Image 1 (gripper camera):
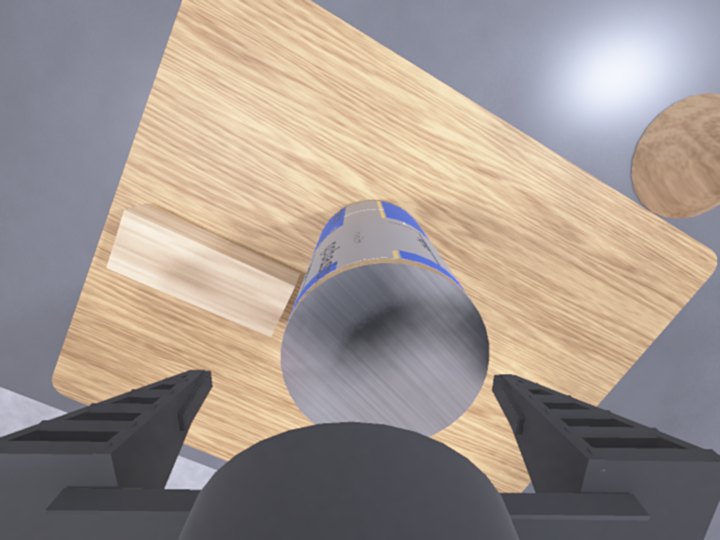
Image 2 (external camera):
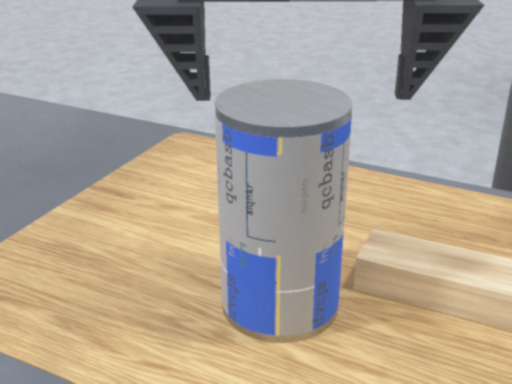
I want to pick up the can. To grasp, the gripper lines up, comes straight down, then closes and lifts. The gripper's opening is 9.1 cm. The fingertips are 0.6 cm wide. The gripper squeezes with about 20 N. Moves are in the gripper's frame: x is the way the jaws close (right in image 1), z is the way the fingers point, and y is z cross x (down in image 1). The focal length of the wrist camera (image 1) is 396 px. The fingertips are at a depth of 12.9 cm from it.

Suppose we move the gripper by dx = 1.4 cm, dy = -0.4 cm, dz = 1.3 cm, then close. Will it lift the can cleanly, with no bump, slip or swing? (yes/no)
yes

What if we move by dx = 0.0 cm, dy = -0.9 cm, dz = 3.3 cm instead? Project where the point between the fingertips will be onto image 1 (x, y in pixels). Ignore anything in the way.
(354, 310)

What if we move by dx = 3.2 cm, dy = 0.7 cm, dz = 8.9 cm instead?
(412, 296)

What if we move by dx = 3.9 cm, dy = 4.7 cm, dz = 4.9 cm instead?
(432, 406)

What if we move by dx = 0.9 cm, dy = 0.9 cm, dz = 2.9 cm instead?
(376, 358)
